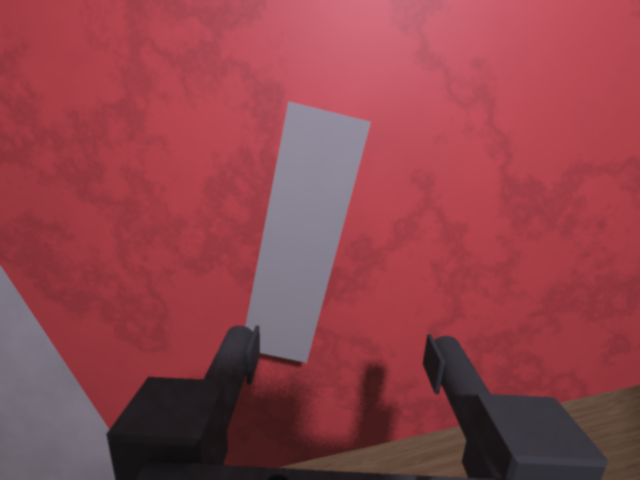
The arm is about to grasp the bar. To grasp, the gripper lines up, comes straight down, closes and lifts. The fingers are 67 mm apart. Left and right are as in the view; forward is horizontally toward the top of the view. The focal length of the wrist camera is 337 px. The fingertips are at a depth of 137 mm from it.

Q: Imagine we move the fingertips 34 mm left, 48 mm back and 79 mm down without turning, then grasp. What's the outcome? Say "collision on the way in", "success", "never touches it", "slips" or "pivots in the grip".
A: success

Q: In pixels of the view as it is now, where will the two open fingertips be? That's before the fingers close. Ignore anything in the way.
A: (235, 331) and (335, 336)

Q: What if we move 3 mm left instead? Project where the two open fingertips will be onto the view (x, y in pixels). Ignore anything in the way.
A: (253, 340) and (417, 348)

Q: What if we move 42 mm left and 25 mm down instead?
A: (182, 308) and (321, 315)

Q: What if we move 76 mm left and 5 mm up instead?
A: (67, 345) and (235, 354)
